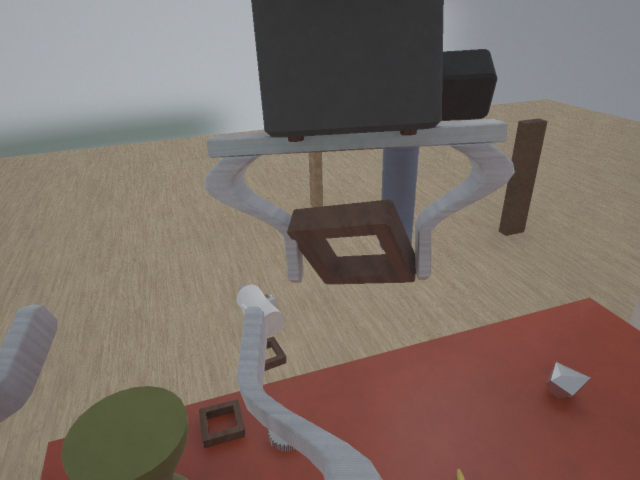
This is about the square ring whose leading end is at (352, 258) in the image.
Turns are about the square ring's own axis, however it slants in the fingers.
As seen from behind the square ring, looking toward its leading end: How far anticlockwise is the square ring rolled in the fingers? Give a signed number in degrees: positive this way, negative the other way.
-17
